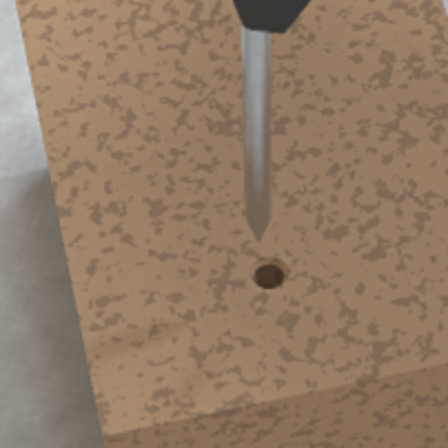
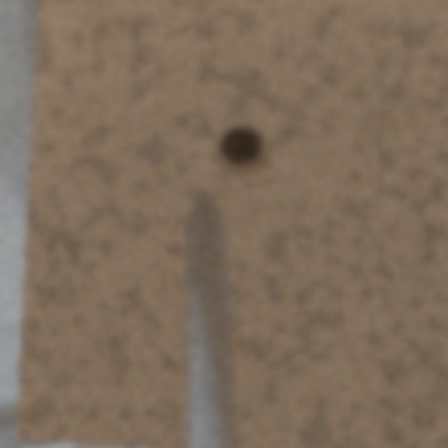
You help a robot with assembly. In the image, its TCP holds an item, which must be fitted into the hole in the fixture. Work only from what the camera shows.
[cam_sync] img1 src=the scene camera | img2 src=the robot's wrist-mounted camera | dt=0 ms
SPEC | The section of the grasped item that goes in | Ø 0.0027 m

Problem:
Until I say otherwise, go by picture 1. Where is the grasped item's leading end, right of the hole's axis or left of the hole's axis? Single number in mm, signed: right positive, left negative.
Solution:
-0.7

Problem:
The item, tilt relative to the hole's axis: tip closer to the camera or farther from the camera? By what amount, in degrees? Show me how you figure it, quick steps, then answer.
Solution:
If it were straight, the item would be seen about 37° from end-on
It's seen about 38° from end-on
Its tail end leans 38 - 37 = 1° farther from the camera, so its tip points closer to the camera
=> closer, 1 degree

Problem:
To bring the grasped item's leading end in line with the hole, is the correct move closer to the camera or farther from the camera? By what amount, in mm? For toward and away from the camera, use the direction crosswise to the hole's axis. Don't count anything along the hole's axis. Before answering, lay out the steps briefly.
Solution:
Picture 1: tip at x=258, y=240, hole at x=268, y=273
Picture 2: tip at x=204, y=192, hole at x=241, y=148
Let g be the gap along the axis, d the offset away from picture 1's camera, and s the offset to the right in picture 1
s ≈ -0.7 mm
In picture 1 it looks 3.5 mm out along the axis: 0.59 g + 0.81 d = 3.5
In picture 2 it looks -2.8 mm across the axis (right is positive): 0.96 d - 0.3 s = -2.8
Solving: g = 10.2 mm, d = -3.1 mm
=> farther, 3.1 mm

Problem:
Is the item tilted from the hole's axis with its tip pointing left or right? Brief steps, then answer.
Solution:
Tip at x=258, y=240
20 mm back along its center line: x=256, y=110
If it were straight, that would be at x=246, y=114
The difference has a component of 11.2 px right
At about 10.55 px/mm, that's 11.2 / 10.55 = 1.1 mm
Its tail end leans asin(1.1 / 20) = 3° that way, so its tip points left
=> left
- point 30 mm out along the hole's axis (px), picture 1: x=251, y=90
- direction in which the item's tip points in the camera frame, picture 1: [0.01, 0.59, 0.81]
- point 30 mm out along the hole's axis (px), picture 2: x=258, y=354
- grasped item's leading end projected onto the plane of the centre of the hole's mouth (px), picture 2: x=202, y=132
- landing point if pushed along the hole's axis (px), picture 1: x=264, y=298

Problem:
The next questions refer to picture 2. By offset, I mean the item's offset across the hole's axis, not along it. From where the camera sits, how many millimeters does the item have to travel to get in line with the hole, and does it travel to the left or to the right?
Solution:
2.9 mm, to the right
